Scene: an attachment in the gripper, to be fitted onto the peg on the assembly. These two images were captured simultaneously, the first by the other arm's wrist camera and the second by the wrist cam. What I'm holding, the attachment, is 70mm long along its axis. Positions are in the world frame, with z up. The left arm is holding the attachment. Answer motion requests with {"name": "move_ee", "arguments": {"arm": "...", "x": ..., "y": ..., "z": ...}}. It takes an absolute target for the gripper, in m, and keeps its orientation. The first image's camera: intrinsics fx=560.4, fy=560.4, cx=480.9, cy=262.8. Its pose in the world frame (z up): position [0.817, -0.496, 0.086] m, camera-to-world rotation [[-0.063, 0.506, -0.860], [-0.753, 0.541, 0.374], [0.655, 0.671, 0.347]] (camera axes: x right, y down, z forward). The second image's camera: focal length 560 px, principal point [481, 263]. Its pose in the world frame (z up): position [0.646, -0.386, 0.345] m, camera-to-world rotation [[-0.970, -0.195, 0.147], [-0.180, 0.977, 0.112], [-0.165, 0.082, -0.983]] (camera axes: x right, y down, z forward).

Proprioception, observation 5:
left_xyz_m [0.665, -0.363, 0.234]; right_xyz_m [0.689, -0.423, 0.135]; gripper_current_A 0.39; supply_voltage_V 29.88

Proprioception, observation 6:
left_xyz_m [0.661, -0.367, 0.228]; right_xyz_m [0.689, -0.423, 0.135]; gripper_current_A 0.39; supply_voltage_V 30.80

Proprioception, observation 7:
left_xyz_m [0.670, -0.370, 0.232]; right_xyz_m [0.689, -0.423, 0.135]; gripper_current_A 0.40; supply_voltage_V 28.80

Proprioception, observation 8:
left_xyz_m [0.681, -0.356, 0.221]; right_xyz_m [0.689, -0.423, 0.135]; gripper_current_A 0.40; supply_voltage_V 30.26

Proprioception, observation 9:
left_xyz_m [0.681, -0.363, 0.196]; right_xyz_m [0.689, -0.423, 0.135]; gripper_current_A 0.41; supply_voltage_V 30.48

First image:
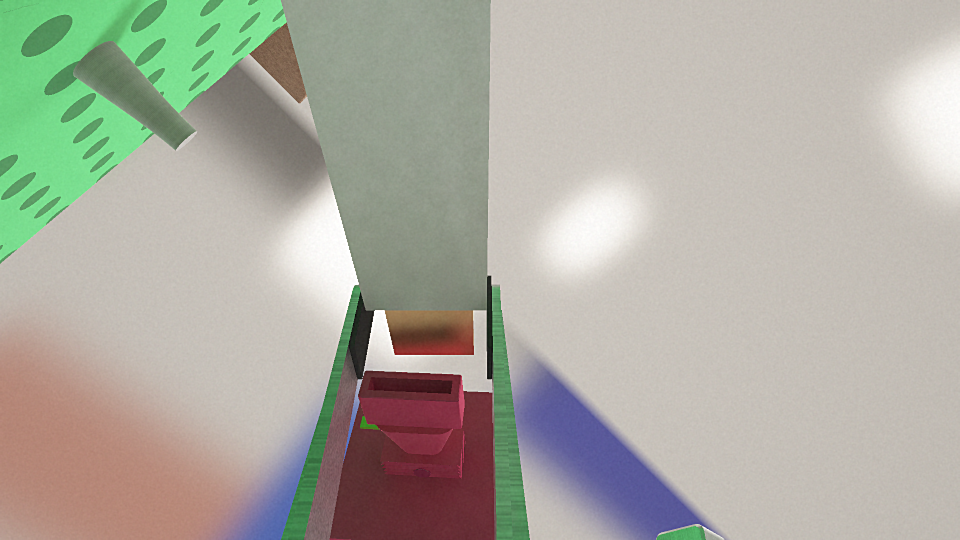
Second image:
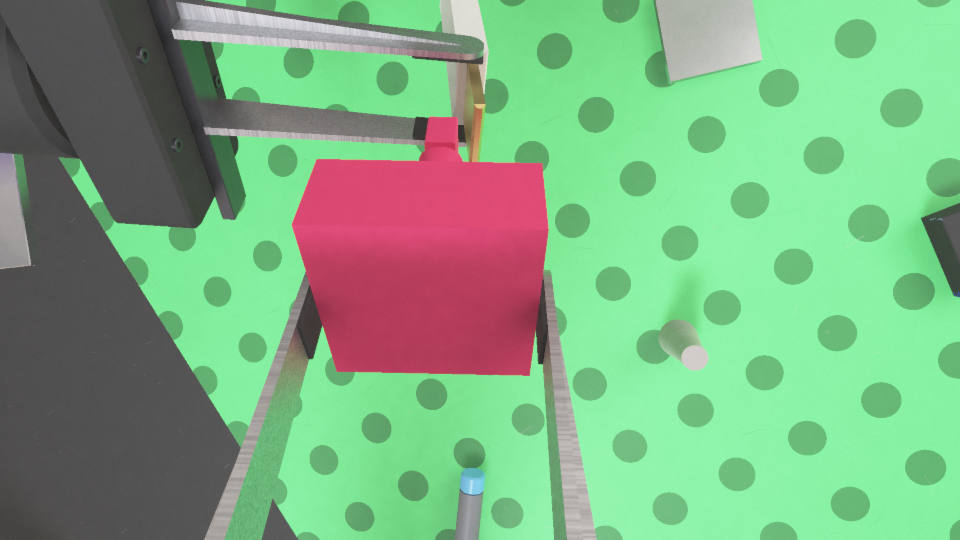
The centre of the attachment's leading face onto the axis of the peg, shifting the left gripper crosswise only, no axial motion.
{"name": "move_ee", "arguments": {"arm": "left", "x": 0.670, "y": -0.370, "z": 0.197}}
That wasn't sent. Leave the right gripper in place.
{"name": "move_ee", "arguments": {"arm": "right", "x": 0.689, "y": -0.423, "z": 0.135}}
